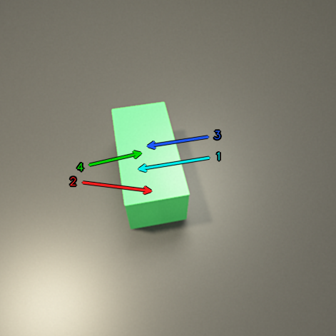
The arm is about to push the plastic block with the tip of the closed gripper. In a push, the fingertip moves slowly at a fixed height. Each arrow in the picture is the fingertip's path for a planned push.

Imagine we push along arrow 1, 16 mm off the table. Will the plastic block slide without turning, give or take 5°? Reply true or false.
true
